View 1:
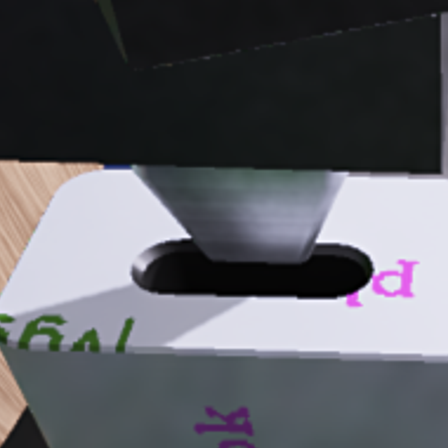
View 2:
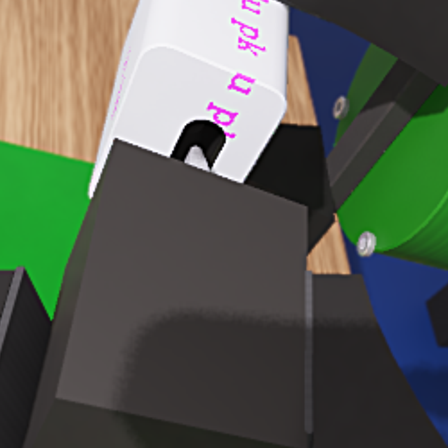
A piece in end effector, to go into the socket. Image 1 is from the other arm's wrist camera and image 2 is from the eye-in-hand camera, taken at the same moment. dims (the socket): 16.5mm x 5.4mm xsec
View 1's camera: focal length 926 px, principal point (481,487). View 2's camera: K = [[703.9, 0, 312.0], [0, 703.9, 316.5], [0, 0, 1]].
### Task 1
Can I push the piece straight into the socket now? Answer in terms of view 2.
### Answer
Yes. It's lined up and straight, so guide it straight in.
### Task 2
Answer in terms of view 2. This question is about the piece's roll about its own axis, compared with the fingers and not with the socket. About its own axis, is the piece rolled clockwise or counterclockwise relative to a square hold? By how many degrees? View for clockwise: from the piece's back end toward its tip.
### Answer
Clockwise, 26°
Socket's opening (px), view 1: (253,268)
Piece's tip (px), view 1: (258,254)
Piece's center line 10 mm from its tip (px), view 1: (233,126)
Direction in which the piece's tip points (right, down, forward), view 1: [-0.02, 0.63, 0.78]
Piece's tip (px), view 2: (189,163)
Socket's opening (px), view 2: (191,161)
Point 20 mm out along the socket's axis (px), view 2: (177,262)
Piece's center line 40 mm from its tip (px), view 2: (158,394)
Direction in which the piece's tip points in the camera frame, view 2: [0.00, -0.83, 0.56]
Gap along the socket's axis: 1.0 mm
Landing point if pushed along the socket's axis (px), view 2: (190,158)
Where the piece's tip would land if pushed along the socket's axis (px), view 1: (260,265)
